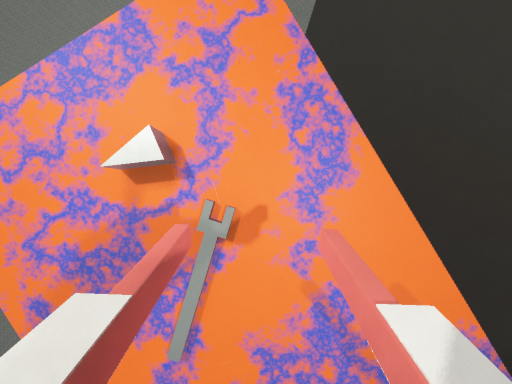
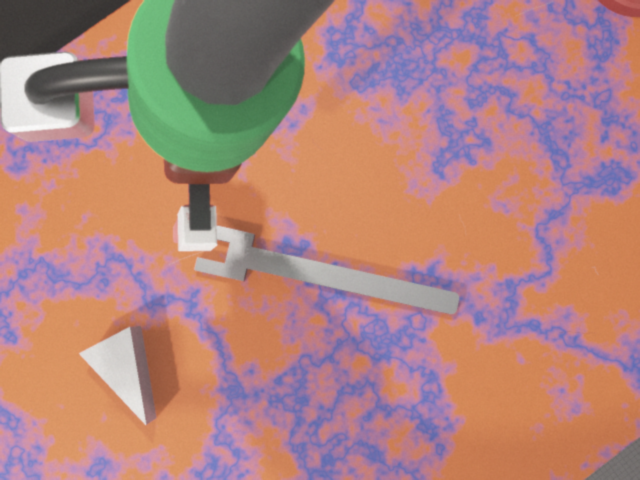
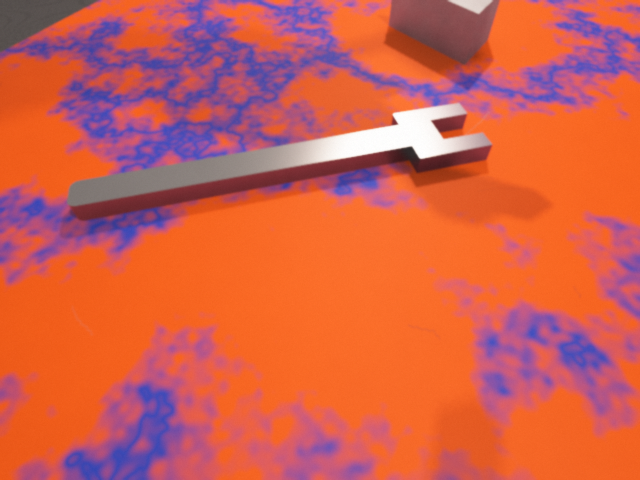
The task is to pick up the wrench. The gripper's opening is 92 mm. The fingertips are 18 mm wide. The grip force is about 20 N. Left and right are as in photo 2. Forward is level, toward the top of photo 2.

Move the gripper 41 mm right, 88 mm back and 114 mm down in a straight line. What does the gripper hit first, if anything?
Nothing
